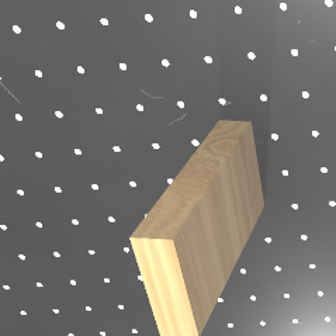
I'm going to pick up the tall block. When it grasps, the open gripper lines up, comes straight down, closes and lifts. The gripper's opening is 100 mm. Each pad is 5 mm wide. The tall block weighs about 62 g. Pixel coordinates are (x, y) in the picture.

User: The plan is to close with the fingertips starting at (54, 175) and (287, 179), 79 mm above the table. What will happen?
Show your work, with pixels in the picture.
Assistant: Way in: clear.
Between the pads: nothing. They close 6 mm to the side of it.
Answer: The fingers miss it, and close on air.
